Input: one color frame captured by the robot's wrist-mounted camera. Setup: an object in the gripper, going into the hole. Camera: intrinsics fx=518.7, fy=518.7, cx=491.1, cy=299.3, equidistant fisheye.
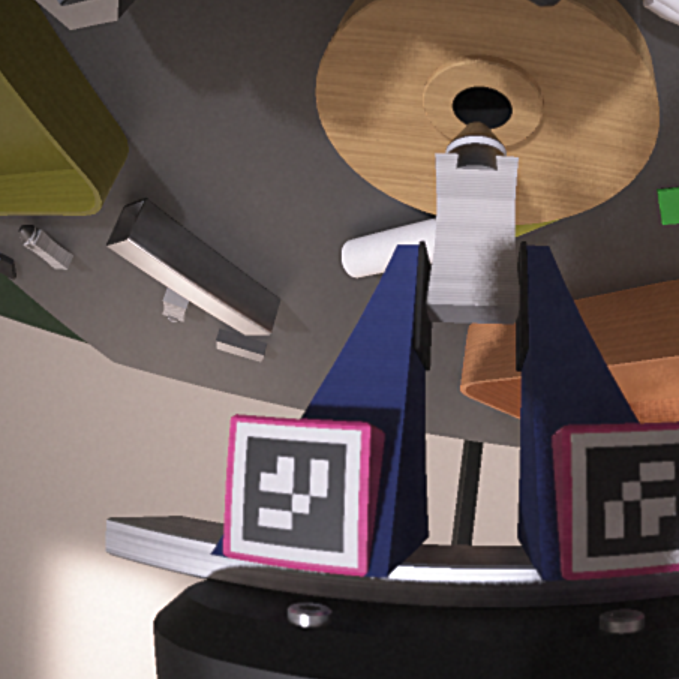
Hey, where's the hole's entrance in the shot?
(482, 108)
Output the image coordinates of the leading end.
(476, 129)
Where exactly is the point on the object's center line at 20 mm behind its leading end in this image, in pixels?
(474, 220)
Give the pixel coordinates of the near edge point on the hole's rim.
(486, 86)
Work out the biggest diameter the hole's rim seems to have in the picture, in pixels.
61
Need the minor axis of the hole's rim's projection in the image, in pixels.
43
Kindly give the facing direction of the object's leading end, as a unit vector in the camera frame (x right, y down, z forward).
[0.00, -0.94, 0.34]
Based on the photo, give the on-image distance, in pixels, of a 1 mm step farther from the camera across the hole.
3.4
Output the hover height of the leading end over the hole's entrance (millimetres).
10.8
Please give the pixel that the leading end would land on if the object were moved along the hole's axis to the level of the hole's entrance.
(483, 92)
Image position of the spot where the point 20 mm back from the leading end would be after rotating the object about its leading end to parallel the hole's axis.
(462, 214)
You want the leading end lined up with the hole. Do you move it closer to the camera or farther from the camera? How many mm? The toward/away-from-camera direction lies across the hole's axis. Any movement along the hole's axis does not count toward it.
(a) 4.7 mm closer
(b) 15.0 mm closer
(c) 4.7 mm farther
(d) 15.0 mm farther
c
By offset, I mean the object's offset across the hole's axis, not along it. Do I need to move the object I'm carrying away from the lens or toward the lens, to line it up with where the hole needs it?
I need to move it away from the lens.
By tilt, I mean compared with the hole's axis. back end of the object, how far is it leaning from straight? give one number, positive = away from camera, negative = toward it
+5°
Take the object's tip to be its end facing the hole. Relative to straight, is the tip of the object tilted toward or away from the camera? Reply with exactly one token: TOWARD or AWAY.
TOWARD
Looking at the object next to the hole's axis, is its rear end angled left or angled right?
right
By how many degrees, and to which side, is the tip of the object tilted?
6° to the left
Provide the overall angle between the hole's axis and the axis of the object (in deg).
8
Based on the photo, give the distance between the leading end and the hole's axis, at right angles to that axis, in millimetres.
4.7
